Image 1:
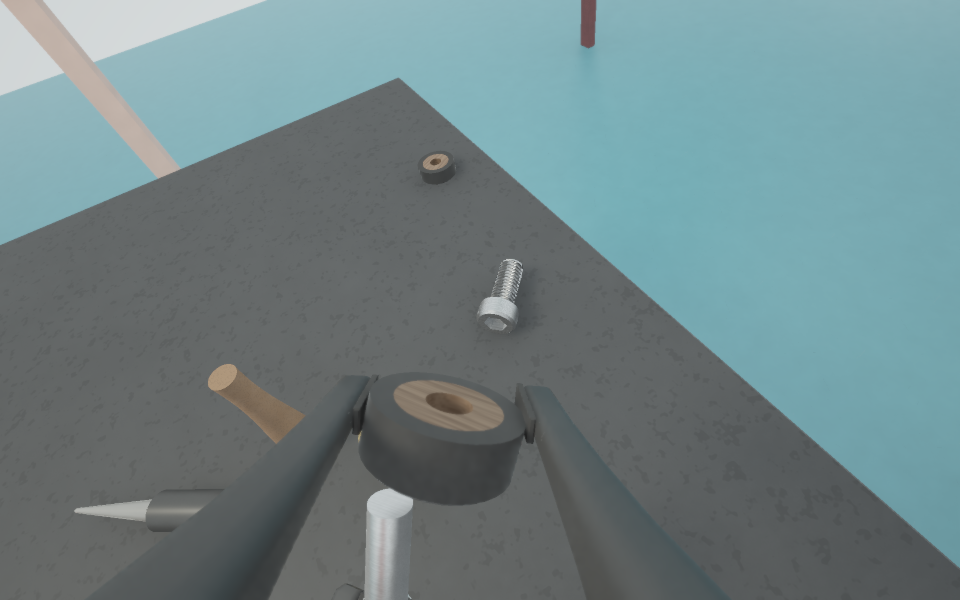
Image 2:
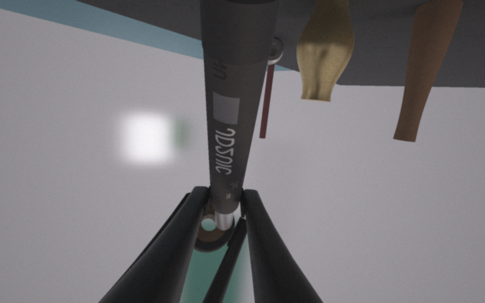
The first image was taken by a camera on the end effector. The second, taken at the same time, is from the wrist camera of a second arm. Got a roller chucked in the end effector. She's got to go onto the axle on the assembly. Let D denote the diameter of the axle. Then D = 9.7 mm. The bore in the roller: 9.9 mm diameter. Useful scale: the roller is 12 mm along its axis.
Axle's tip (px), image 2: (223, 221)
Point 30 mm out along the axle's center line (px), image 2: (222, 236)
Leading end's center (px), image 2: (209, 222)

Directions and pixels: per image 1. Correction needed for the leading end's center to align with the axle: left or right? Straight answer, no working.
Left

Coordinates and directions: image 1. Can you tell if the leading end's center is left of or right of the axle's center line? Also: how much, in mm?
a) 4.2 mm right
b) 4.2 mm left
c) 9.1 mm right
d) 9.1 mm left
c
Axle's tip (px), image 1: (390, 503)
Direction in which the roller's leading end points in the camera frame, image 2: [0.21, -0.48, -0.85]
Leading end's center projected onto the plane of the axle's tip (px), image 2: (208, 215)

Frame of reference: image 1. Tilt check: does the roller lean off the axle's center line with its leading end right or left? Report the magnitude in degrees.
Left, 9°
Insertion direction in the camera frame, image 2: [0.09, -0.59, -0.80]
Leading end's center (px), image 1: (436, 457)
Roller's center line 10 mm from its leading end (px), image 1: (447, 413)
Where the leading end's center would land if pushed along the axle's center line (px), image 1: (433, 507)

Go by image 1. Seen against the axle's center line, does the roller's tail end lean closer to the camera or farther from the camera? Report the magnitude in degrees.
Farther, 3°

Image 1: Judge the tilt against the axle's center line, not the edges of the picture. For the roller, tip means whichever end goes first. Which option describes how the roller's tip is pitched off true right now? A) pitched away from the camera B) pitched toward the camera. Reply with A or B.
B
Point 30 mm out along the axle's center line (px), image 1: (395, 371)

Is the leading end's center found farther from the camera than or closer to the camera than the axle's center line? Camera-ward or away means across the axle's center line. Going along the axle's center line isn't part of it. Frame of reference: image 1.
Closer

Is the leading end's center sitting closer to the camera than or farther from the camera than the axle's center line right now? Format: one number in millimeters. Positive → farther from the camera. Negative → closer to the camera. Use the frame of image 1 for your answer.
-1.4
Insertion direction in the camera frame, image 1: [-0.08, 0.97, 0.22]
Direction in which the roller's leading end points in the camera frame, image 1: [-0.23, 0.96, 0.15]
